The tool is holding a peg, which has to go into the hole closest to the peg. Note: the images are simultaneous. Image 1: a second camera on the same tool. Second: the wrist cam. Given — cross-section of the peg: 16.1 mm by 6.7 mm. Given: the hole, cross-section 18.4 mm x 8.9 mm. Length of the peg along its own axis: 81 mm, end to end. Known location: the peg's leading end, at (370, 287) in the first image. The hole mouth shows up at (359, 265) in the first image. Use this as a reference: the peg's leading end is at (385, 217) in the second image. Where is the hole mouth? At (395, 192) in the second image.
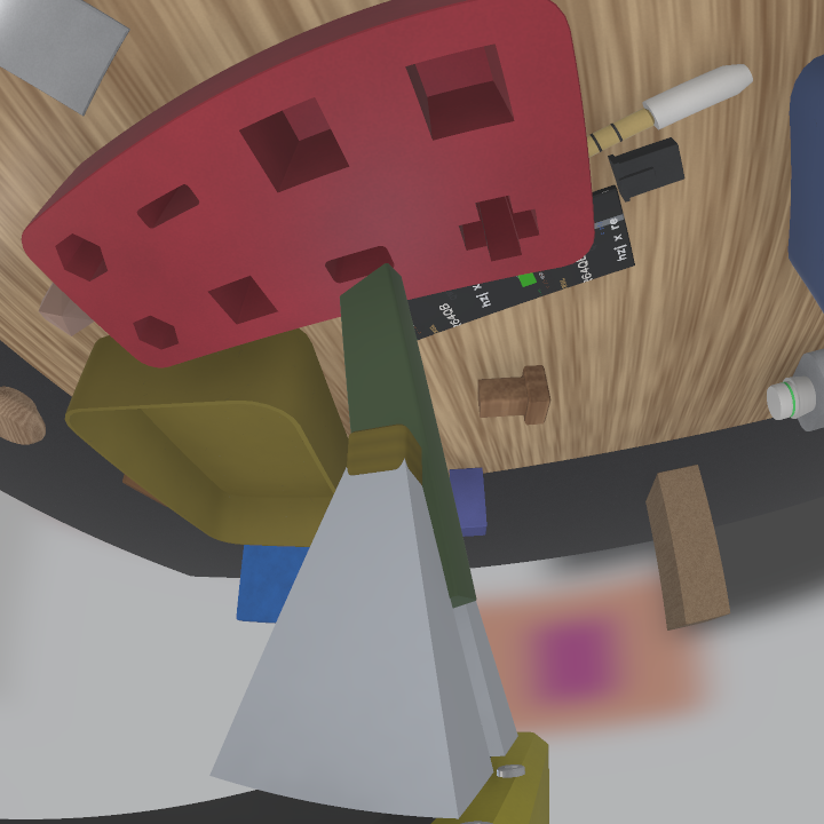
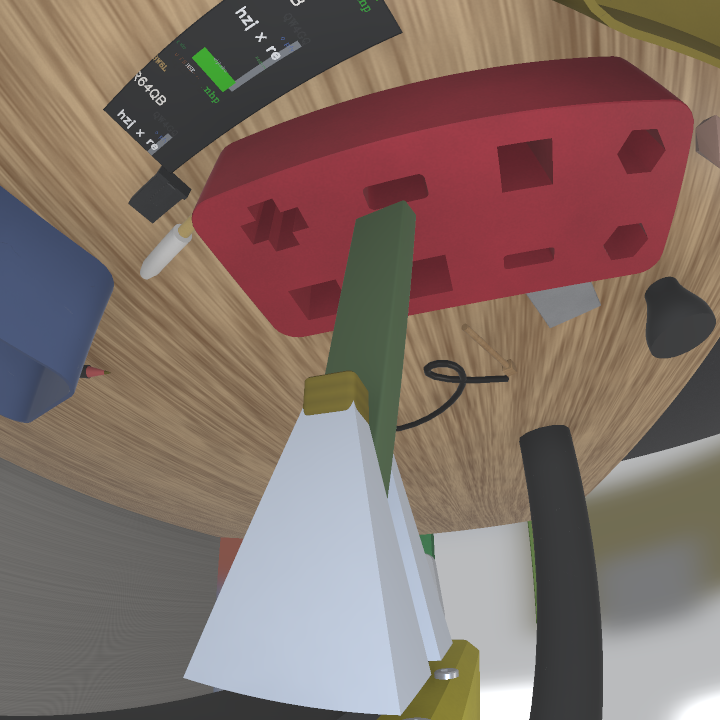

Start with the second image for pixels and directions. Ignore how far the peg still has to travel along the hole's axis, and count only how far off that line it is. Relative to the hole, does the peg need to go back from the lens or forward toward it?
Forward toward the lens, 1 mm.

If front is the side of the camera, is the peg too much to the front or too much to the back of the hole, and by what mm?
Too much to the back, 1 mm.

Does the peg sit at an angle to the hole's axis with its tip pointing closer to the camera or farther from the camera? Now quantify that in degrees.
Closer, 5 degrees

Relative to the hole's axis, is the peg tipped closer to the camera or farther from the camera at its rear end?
Farther

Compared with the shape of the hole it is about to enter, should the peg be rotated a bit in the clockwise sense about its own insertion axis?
Yes

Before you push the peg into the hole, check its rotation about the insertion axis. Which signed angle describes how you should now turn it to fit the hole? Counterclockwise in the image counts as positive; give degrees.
-17°

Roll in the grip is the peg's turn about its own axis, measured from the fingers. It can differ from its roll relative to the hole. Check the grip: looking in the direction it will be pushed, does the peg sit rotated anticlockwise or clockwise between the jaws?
It sits rotated anticlockwise between the jaws.

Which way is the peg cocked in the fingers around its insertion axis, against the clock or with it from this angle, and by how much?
Against the clock, 17°
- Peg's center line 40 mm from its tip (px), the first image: (389, 408)
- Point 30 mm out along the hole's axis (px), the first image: (351, 348)
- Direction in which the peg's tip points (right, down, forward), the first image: [-0.15, -0.77, 0.62]
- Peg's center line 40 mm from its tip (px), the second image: (366, 346)
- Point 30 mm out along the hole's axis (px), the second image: (405, 263)
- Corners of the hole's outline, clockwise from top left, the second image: (361, 188), (423, 172), (429, 197), (370, 211)
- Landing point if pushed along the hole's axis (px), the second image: (383, 195)
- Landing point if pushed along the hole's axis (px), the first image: (372, 261)

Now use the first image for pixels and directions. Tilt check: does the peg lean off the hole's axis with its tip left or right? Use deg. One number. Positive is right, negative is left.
-8
